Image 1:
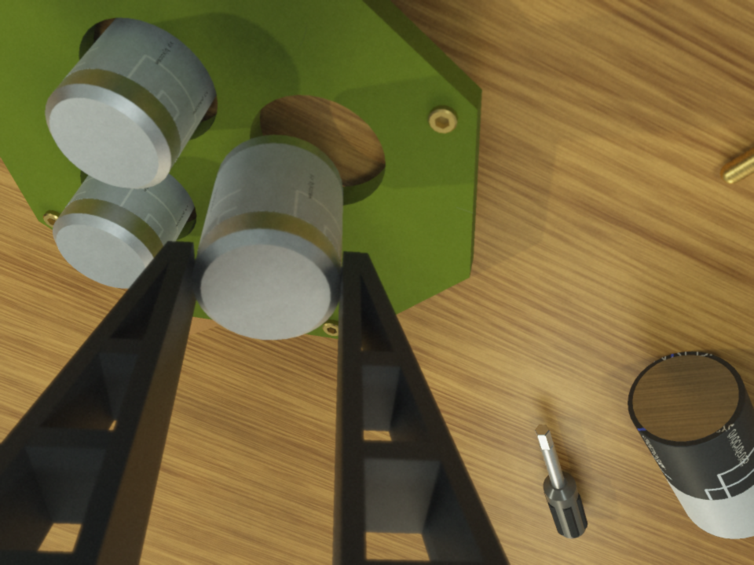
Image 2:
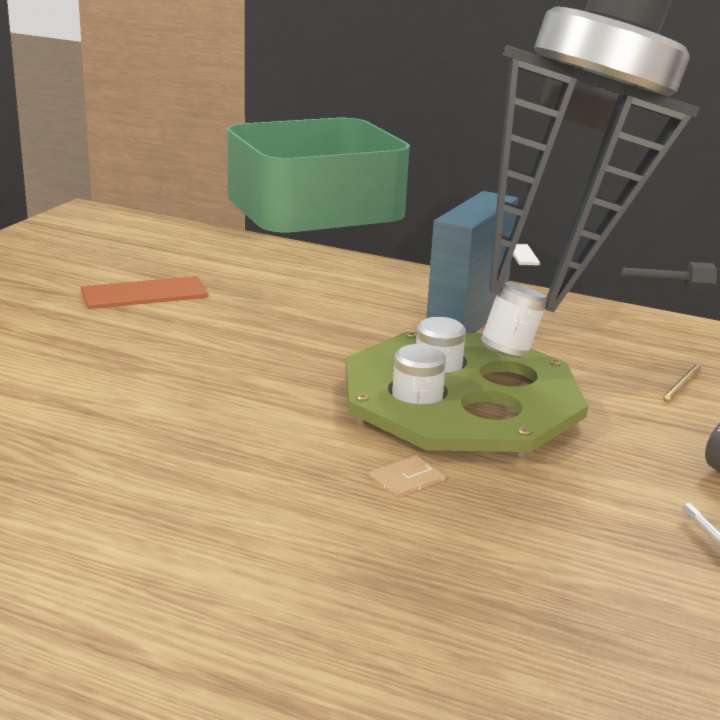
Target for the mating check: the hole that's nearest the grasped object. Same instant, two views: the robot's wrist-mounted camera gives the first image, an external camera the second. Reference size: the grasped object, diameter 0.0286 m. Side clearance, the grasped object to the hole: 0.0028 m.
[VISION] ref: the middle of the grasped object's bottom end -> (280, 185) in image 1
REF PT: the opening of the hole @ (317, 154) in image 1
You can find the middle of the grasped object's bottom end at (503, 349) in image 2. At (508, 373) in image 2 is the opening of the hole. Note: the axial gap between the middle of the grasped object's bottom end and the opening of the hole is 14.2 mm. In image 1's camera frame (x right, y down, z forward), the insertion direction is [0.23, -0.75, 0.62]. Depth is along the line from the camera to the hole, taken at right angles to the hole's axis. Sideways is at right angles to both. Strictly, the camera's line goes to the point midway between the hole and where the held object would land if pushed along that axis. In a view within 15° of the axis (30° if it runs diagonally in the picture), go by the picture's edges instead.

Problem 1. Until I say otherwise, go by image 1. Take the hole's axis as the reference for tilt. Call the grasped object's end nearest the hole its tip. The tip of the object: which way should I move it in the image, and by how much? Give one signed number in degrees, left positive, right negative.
-10°

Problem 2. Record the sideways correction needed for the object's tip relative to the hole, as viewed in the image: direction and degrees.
Right, 10°

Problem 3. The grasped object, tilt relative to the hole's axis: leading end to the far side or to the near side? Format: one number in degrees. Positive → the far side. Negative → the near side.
14

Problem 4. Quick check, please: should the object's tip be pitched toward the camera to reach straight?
Yes

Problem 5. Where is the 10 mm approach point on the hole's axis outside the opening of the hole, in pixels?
(305, 181)

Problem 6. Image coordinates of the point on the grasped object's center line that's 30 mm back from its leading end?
(269, 269)

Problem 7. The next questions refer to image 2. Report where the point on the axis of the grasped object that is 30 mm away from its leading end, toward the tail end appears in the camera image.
(520, 301)

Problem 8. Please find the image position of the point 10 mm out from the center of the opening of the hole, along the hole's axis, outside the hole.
(510, 358)

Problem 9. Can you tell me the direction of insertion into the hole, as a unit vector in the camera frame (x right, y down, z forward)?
[-0.05, 0.90, 0.43]

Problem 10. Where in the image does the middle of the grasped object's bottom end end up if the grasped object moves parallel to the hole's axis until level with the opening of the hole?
(500, 371)

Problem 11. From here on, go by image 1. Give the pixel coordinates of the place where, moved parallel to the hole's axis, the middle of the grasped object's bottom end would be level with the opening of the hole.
(298, 146)
